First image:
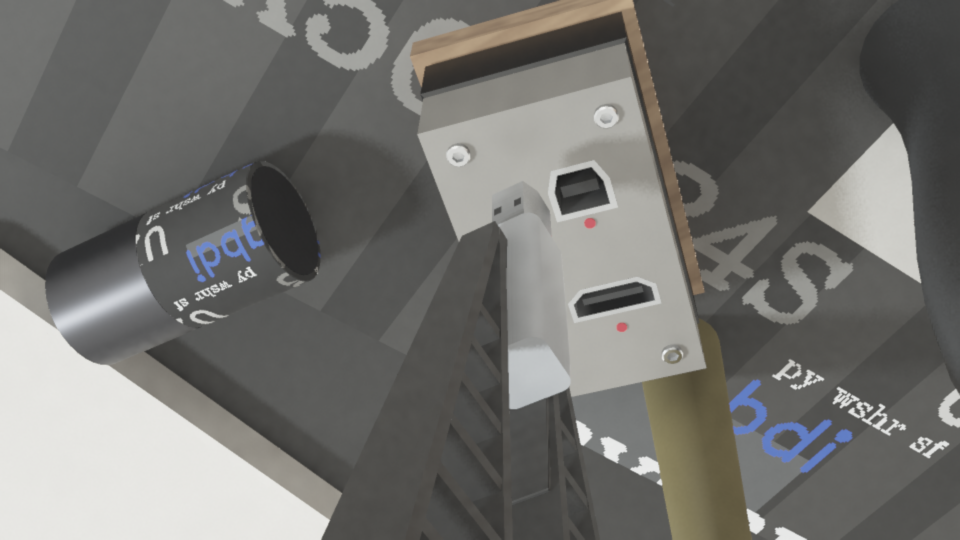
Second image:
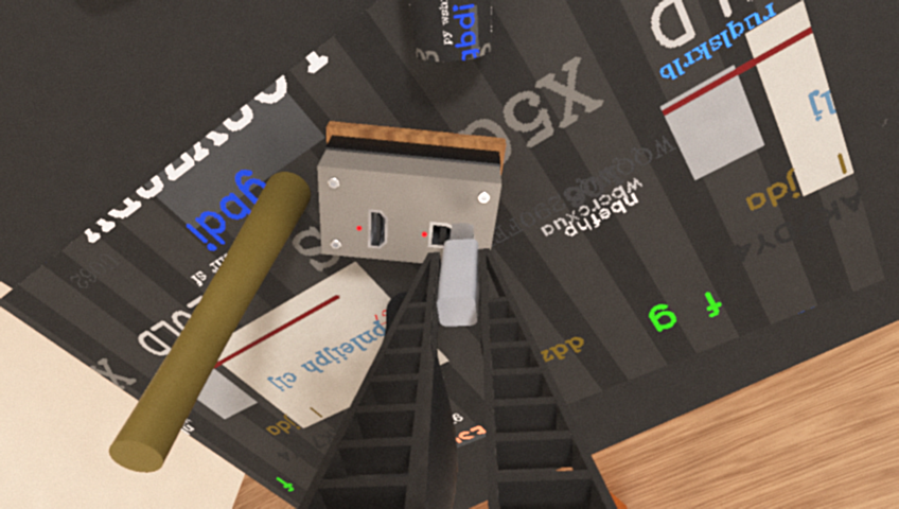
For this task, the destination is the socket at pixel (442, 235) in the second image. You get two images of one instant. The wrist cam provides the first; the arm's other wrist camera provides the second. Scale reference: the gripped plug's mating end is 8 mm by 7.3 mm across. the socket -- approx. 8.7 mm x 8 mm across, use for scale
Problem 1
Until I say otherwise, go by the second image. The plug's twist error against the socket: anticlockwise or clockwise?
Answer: The twist error is anticlockwise.

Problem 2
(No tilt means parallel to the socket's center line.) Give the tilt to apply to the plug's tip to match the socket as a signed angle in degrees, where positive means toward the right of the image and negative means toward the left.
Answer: -2°

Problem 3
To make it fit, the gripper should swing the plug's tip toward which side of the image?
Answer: Left

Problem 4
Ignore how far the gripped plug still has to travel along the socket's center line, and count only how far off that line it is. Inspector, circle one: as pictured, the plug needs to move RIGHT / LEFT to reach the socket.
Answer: Left

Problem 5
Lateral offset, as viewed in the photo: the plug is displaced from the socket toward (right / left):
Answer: Right

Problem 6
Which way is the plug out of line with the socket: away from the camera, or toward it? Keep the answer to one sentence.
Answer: It is out of line toward the camera.
